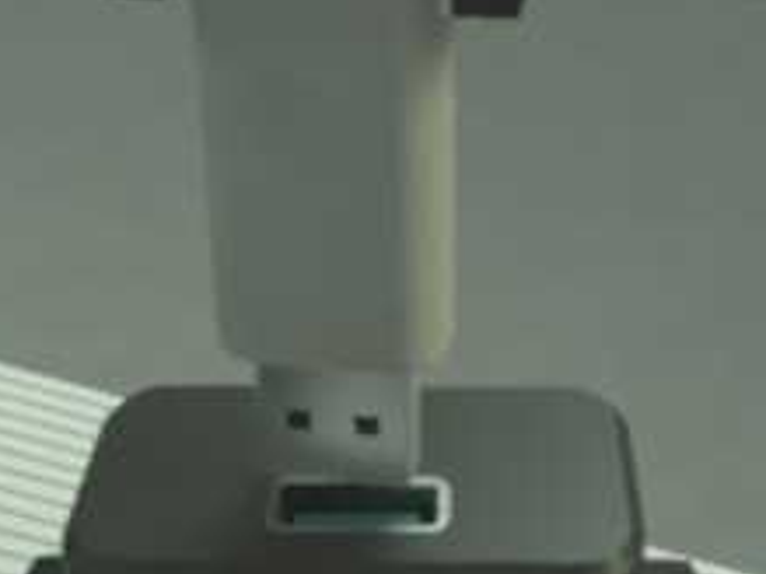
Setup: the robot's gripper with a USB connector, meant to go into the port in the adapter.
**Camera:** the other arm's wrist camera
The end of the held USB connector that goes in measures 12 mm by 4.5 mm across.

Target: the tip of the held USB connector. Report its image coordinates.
(341, 465)
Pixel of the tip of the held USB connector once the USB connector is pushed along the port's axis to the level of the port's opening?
(341, 486)
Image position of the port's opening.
(357, 504)
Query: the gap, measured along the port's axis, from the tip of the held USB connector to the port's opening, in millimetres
2.1 mm
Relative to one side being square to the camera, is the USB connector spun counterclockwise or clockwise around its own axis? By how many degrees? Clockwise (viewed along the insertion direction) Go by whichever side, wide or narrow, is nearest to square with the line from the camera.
Clockwise, 13 degrees
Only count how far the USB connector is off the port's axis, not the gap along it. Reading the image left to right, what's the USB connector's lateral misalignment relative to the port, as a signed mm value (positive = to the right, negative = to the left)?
-1.2 mm
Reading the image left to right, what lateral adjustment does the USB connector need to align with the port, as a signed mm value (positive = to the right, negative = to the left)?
+1.2 mm
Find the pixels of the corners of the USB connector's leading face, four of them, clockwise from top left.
(274, 442), (420, 456), (410, 490), (260, 475)
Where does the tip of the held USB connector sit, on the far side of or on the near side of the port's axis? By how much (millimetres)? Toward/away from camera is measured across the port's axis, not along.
Far side, 2.3 mm
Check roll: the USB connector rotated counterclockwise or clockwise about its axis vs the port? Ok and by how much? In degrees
Clockwise, 8 degrees
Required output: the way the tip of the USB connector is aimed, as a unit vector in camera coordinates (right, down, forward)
[0.00, 0.89, 0.46]
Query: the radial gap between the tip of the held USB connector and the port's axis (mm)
2.6 mm
